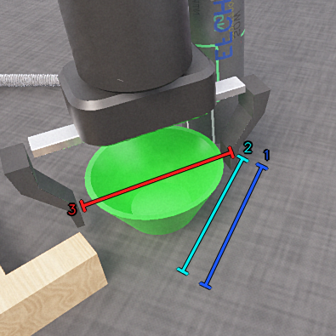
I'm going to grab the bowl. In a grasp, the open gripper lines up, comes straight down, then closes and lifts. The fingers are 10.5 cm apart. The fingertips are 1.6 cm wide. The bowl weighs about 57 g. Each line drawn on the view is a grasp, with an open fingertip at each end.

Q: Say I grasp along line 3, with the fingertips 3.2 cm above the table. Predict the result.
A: It's held firmly, and lifts cleanly.
